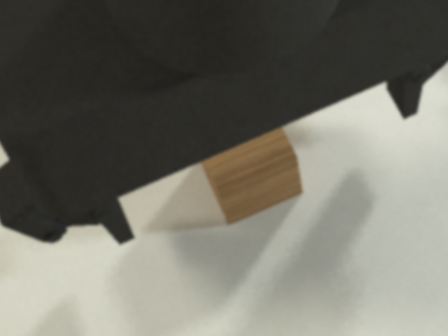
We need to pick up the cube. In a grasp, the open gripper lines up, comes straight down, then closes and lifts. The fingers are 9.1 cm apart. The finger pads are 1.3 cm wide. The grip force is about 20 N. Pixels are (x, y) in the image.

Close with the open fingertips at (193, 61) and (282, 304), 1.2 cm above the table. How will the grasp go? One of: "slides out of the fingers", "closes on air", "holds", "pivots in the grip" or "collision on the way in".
holds
